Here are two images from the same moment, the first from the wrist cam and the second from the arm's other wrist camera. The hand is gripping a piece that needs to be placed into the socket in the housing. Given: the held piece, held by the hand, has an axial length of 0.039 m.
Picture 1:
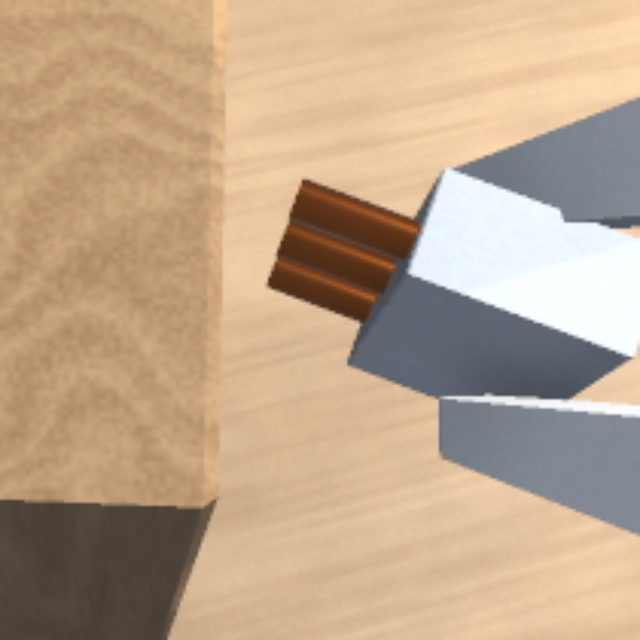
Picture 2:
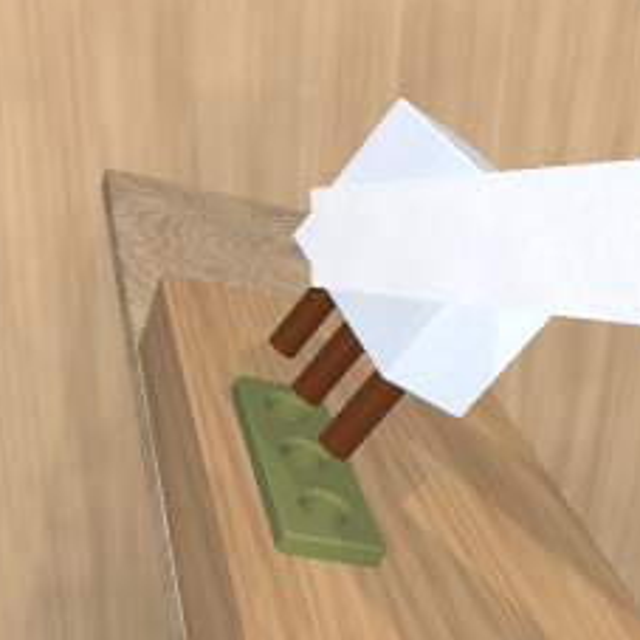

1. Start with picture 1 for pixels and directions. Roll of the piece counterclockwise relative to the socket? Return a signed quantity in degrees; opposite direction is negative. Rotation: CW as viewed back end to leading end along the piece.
5

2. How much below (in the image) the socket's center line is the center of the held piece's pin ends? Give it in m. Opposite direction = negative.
-0.0030

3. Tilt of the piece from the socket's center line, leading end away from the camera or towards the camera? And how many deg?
8° away

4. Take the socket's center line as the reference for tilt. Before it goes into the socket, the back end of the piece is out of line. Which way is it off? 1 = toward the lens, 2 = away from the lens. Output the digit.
1

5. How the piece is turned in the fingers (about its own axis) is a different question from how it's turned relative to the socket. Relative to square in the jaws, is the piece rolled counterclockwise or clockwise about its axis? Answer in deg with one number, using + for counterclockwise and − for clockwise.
-19

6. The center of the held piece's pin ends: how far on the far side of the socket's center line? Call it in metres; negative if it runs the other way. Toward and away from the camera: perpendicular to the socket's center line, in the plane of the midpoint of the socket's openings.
0.0013

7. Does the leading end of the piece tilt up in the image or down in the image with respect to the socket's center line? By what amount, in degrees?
18° up
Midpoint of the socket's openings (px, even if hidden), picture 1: [204, 257]
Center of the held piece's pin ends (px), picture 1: [283, 236]
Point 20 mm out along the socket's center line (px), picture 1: [368, 266]
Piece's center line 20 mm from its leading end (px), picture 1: [438, 295]
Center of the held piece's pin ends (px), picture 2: [305, 394]
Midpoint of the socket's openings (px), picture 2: [304, 453]
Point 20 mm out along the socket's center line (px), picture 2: [352, 334]
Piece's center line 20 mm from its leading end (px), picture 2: [396, 284]
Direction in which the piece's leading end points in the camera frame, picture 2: [-0.56, 0.76, 0.32]
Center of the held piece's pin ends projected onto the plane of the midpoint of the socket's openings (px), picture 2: [283, 450]
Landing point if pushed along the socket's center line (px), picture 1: [204, 232]
